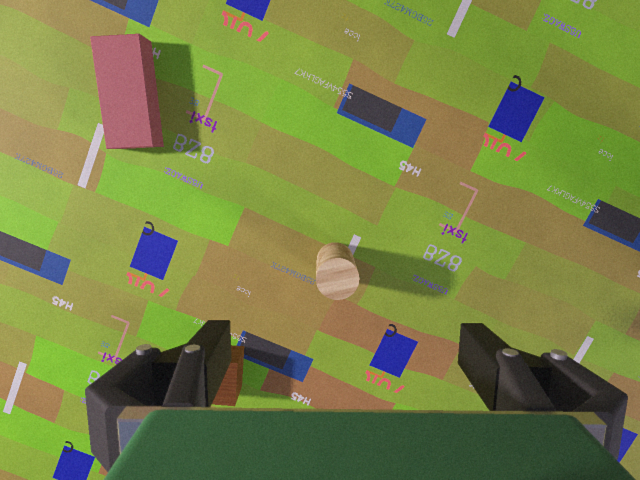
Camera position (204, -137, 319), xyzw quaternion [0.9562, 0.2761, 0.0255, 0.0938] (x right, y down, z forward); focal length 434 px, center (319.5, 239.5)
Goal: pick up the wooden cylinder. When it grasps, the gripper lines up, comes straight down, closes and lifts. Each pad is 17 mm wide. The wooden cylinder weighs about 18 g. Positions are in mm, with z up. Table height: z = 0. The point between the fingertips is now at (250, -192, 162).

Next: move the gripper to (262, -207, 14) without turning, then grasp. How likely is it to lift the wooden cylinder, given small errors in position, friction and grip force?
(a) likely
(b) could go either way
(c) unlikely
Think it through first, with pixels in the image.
Open fingertips: (277, 279) and (398, 281)
Their height above the table: 14 mm
Way in: clear.
The fingers overlap it by 36 mm from their tips.
Width at the pads: 27 mm
Once gripped, the pads press on it about 15° from head-on.
Weight: about 18 g
Center of mass: (336, 269), 10 mm horizontally from the middle of where it's gripped
The pads can hold that.
Answer: a
